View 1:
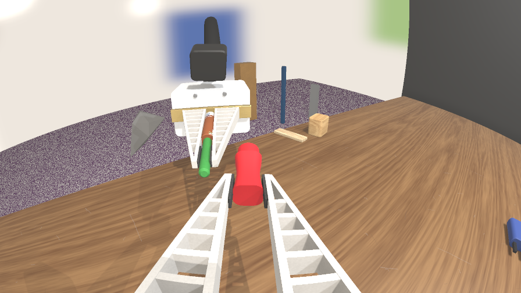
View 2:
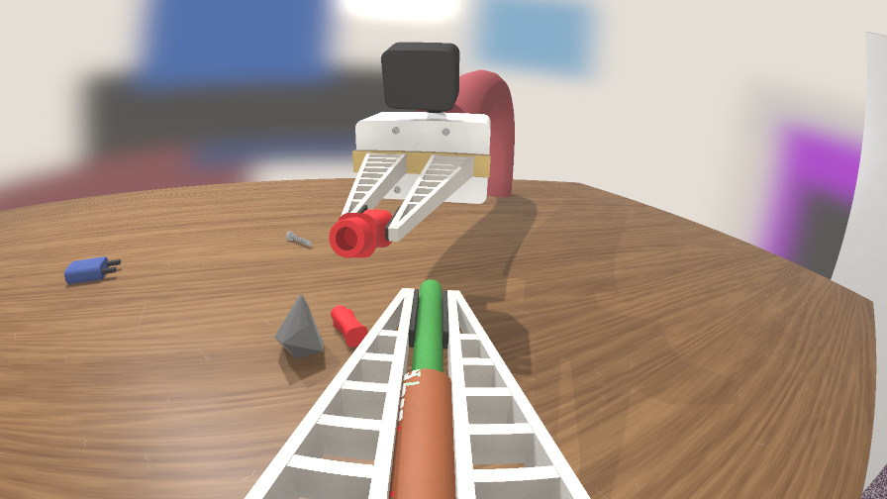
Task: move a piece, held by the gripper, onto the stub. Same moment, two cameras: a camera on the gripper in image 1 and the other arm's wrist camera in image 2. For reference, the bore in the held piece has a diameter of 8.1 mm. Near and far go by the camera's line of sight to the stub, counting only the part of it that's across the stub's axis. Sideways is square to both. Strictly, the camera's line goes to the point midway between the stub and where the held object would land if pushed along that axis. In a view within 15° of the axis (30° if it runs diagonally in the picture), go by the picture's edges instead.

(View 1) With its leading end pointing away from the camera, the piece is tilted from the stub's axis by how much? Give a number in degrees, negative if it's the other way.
-11.2
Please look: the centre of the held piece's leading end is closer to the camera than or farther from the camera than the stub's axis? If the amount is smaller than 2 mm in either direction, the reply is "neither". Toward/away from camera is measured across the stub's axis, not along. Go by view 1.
closer
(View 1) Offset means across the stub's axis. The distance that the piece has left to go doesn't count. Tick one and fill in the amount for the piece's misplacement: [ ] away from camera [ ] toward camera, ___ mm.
Toward camera, 16 mm
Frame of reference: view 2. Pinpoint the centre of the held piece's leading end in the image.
[346, 238]
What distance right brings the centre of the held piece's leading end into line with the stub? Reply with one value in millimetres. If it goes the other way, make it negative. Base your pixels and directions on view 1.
-29
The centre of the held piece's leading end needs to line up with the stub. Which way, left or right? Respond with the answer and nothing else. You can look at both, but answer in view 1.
left
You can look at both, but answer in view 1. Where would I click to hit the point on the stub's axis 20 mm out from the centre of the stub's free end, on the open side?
[202, 193]
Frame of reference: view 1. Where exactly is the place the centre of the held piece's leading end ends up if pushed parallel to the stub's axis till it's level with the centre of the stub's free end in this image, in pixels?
[248, 149]
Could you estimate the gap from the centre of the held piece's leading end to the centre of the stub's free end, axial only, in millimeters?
2 mm
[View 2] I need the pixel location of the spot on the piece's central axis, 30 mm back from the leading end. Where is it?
[372, 229]
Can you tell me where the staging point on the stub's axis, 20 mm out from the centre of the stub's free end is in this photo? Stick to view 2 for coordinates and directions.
[432, 265]
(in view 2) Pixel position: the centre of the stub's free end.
[430, 287]
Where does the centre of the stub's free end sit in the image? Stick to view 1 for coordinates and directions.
[204, 173]
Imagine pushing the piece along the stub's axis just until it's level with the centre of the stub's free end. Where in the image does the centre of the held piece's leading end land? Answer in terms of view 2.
[345, 240]
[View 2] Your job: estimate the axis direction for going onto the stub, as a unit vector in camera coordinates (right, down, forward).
[0.01, 0.35, -0.94]
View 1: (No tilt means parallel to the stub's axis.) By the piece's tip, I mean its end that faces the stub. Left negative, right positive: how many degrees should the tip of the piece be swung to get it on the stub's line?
-7.4°
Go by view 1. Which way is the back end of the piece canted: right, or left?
It's canted left.
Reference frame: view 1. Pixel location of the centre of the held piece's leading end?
[248, 150]
